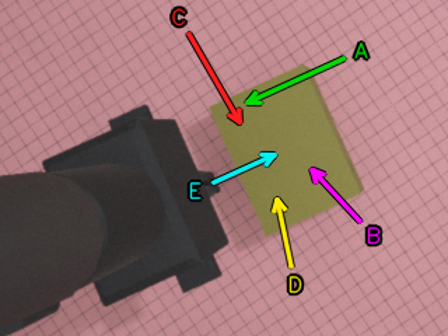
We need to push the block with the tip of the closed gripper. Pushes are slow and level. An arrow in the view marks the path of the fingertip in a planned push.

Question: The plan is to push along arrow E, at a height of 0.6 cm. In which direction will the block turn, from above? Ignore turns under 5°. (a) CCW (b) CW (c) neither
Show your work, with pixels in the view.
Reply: The push goes from (213, 182) to (274, 155).
In the view, it goes mostly right.
The center of mass is at (289, 149).
The push's line passes through the center of mass.
Pushing right, through the center of mass, slides it with almost no turn.
Answer: c
